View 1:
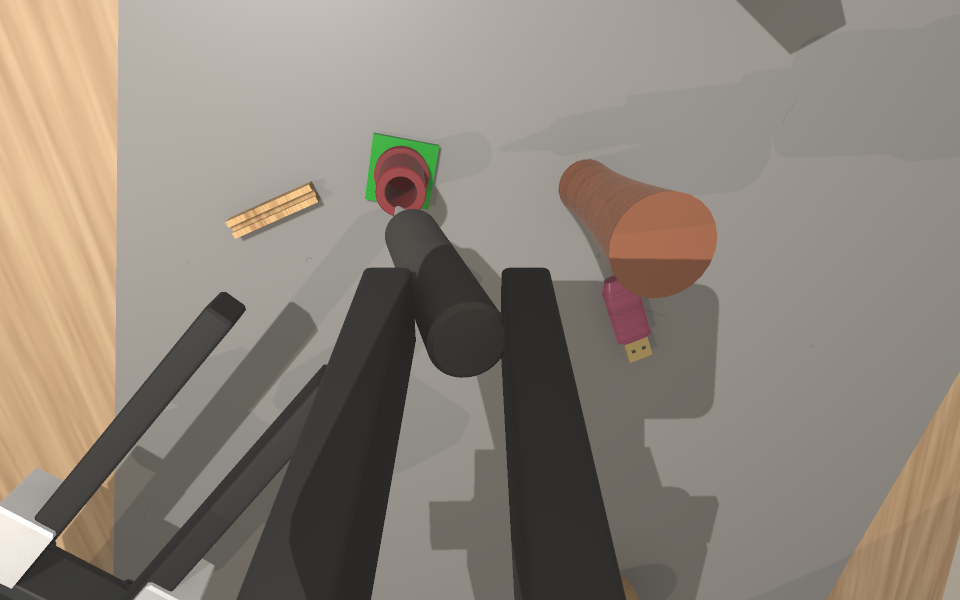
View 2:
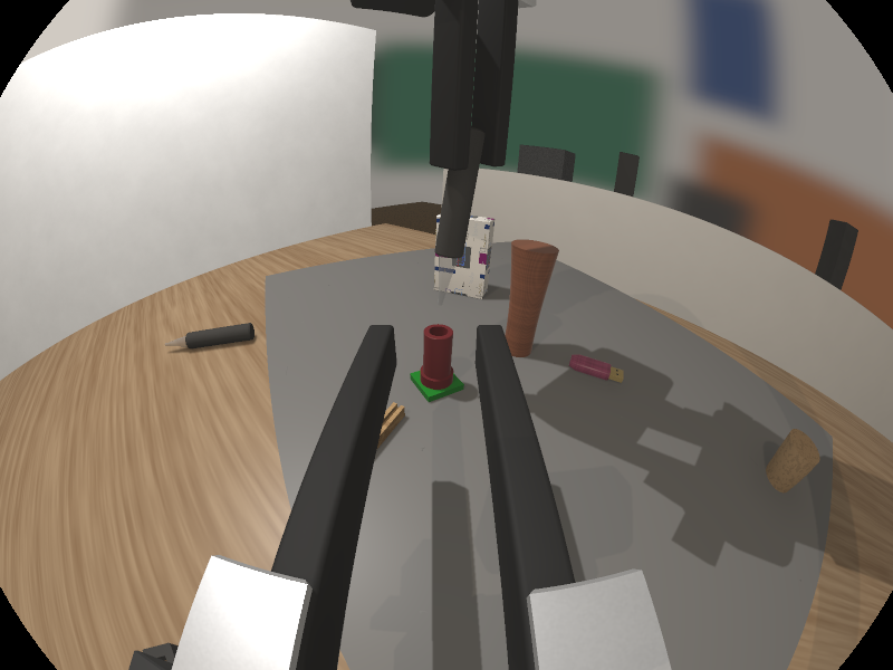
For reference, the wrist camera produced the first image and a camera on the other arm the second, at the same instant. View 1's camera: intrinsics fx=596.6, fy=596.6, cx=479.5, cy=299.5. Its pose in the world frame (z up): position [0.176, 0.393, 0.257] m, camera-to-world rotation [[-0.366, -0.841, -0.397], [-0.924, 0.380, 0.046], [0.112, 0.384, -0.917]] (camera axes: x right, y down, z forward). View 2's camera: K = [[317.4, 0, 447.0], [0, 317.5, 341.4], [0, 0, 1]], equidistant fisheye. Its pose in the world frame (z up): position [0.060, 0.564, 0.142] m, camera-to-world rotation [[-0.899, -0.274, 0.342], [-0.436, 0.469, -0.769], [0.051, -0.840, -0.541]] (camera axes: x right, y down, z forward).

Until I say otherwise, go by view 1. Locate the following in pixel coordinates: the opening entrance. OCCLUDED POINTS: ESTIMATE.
(400, 192)
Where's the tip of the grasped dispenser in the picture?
(398, 209)
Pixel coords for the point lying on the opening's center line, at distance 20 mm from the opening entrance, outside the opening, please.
(400, 206)
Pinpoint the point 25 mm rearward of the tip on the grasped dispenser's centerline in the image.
(409, 230)
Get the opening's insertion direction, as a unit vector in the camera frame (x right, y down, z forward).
[-0.11, -0.38, 0.92]
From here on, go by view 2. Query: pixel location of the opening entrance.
(438, 331)
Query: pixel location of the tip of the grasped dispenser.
(440, 304)
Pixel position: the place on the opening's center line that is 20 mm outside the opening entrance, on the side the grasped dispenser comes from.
(439, 301)
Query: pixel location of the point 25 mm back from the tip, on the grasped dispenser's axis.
(447, 263)
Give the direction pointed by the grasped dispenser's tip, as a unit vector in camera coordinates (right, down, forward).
[-0.16, 0.88, 0.46]
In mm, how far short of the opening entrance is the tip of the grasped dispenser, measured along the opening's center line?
18.7 mm
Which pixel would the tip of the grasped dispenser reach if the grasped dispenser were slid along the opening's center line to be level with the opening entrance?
(439, 332)
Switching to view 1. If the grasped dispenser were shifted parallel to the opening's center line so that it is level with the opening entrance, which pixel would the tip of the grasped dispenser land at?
(398, 196)
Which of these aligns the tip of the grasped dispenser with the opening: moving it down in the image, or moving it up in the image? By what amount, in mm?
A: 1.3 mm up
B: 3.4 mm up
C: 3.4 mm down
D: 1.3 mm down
A
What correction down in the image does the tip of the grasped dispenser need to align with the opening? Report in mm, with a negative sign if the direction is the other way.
-1.3
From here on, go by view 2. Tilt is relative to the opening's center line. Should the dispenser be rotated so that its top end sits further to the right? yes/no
no
